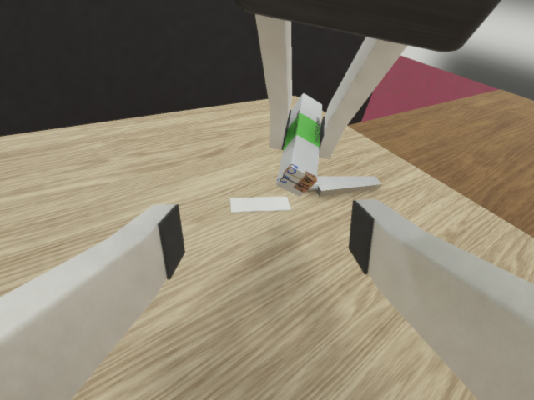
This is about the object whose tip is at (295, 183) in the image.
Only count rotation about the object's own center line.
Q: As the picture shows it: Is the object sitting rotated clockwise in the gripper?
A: yes
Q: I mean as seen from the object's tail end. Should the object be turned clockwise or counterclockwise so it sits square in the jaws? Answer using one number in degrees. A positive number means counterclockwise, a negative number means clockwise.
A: -22
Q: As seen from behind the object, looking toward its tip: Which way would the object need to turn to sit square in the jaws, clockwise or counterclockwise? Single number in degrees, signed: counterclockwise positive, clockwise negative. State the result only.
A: -22
